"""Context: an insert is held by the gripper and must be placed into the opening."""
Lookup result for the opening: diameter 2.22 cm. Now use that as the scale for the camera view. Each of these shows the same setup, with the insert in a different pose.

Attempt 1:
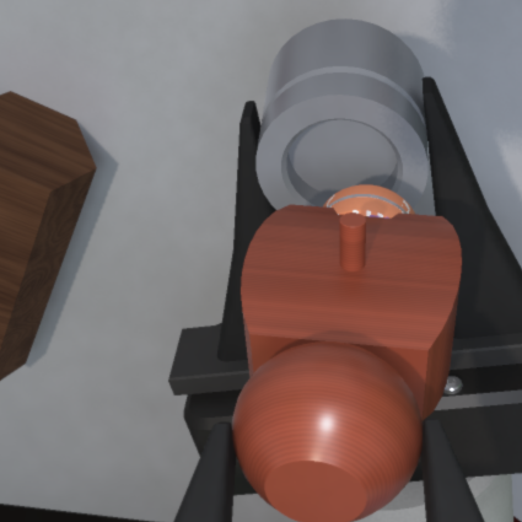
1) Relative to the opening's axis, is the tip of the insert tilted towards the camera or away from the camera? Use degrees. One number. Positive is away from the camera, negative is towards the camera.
7
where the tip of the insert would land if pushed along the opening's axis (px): [371, 173]

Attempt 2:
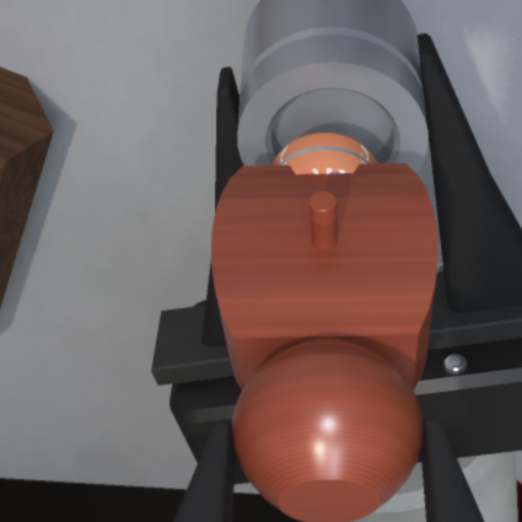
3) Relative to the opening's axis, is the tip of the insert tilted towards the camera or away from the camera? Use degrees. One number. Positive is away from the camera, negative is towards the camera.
0
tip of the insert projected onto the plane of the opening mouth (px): [325, 151]

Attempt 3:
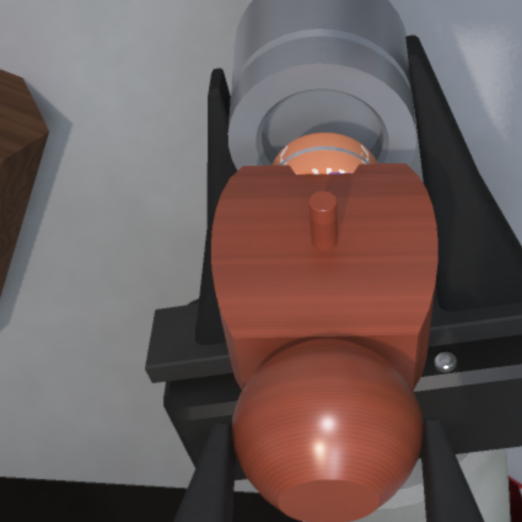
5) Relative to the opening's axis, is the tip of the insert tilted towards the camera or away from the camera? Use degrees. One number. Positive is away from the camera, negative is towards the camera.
0
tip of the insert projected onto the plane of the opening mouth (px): [325, 145]

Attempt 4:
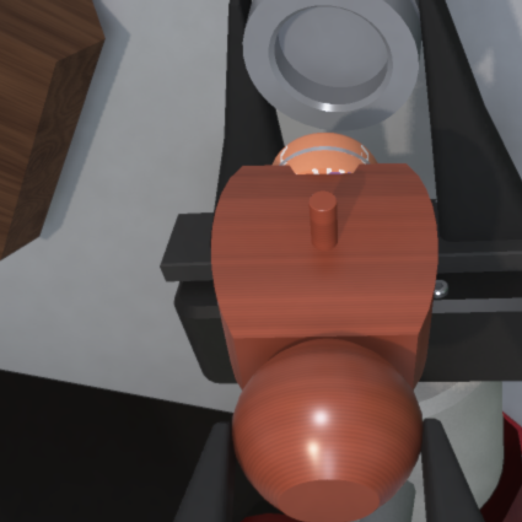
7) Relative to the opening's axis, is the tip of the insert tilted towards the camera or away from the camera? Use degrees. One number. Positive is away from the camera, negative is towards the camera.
4
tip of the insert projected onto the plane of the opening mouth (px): [344, 63]

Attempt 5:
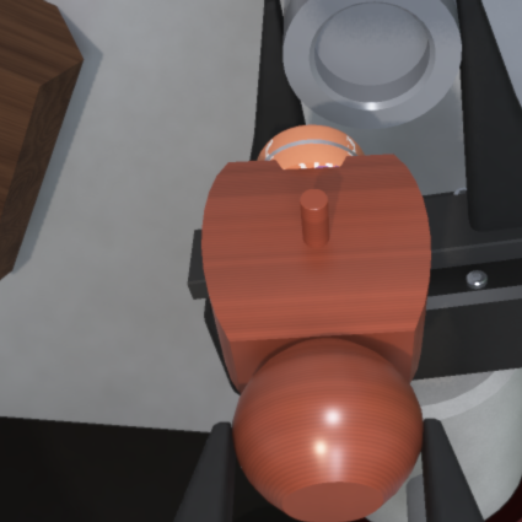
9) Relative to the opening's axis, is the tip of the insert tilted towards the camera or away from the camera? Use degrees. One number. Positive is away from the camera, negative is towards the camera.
0
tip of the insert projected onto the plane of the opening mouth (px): [311, 58]

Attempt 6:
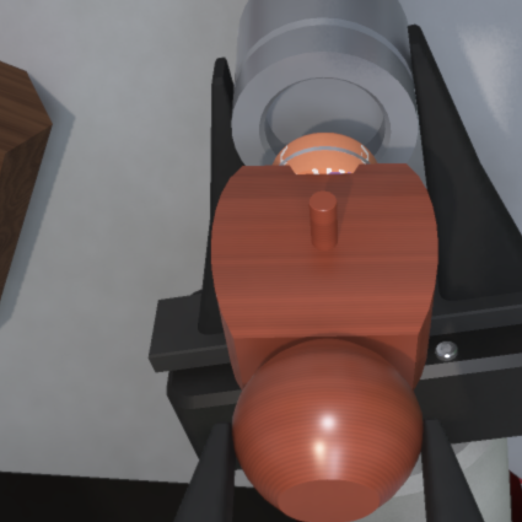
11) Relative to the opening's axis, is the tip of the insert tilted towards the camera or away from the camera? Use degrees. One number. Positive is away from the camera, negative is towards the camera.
0
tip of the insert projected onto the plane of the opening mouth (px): [325, 133]

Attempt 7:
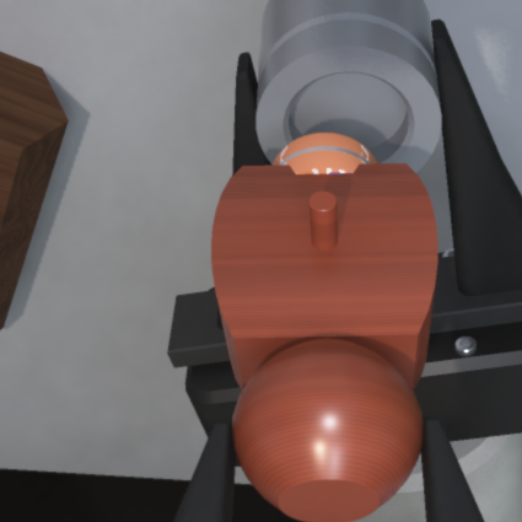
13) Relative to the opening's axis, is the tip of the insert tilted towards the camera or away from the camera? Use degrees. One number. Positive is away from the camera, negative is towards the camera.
0
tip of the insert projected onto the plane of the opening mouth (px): [325, 129]

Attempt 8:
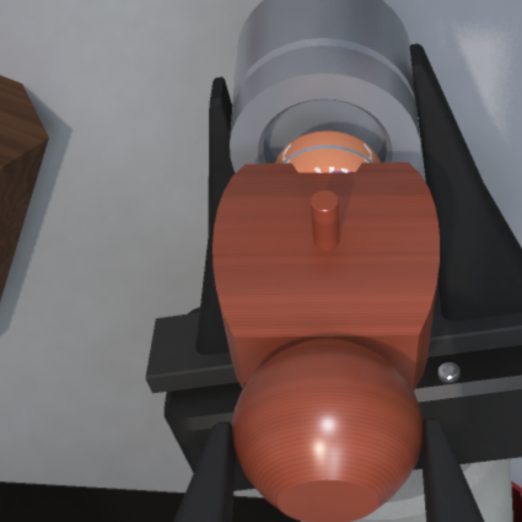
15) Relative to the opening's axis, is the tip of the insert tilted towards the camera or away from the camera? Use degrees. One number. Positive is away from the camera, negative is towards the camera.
0
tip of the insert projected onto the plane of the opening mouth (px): [328, 155]
